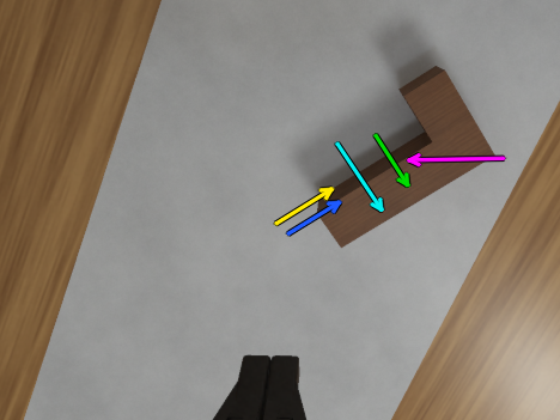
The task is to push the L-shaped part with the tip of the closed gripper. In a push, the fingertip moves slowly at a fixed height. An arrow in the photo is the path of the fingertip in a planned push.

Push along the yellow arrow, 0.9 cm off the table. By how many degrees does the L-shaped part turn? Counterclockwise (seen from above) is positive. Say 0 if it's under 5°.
0
